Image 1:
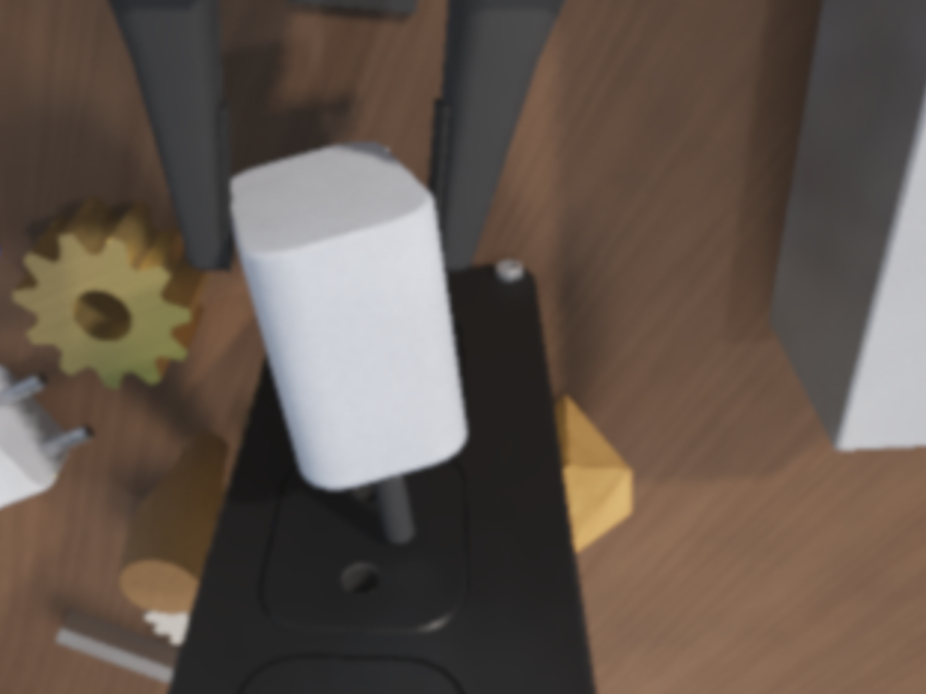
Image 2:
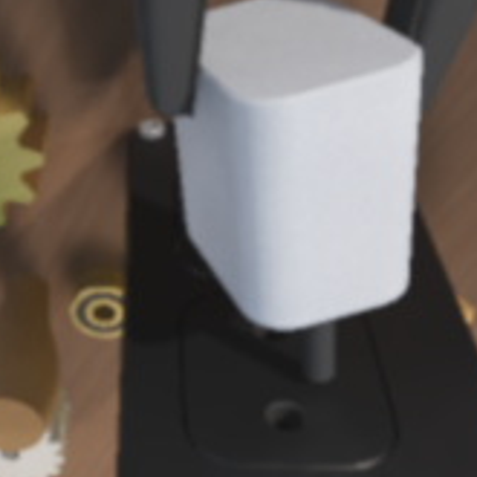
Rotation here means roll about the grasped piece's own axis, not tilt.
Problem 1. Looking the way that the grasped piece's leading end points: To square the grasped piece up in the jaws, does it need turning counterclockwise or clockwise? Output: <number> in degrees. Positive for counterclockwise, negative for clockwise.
-9

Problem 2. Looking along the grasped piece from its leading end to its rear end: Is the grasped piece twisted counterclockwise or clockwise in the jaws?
Clockwise
